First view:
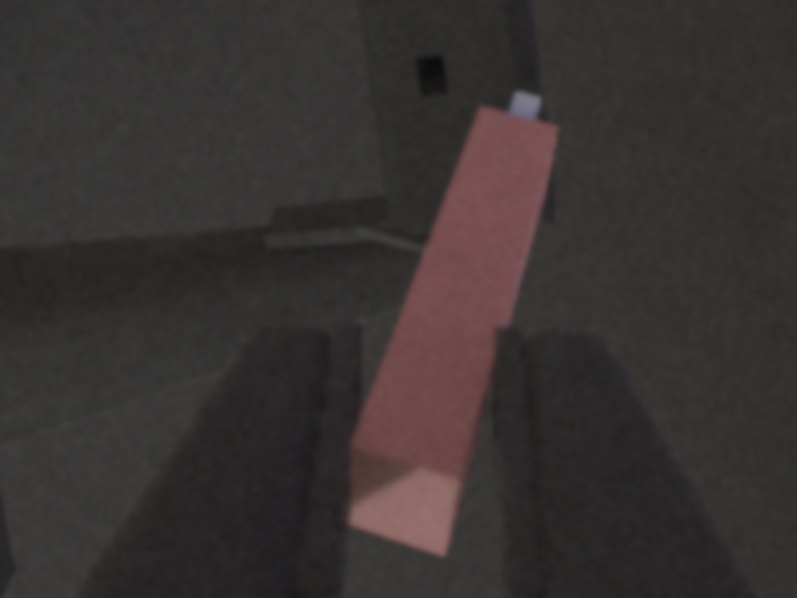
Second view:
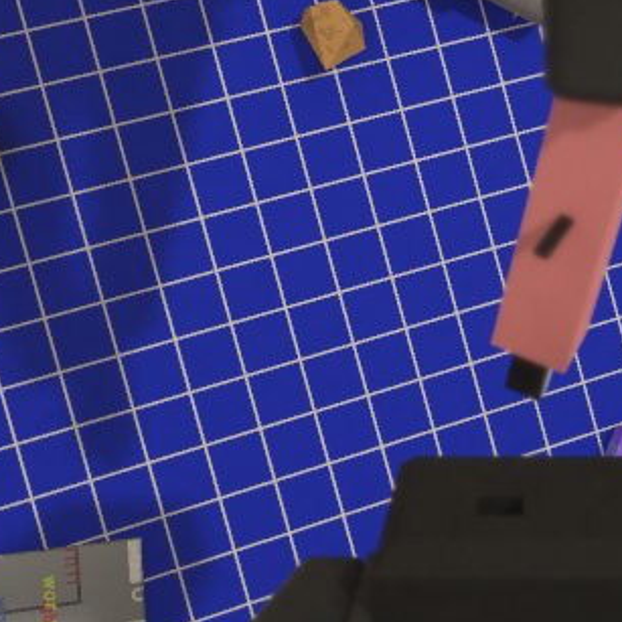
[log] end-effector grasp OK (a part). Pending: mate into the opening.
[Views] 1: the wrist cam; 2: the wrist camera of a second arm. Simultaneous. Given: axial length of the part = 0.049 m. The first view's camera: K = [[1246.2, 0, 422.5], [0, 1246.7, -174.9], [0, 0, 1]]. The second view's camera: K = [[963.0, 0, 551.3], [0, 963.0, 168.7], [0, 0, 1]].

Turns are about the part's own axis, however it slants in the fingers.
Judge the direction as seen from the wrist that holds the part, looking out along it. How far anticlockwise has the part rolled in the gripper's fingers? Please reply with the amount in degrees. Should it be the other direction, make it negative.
-6

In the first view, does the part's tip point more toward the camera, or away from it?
away

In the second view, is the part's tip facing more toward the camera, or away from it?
away
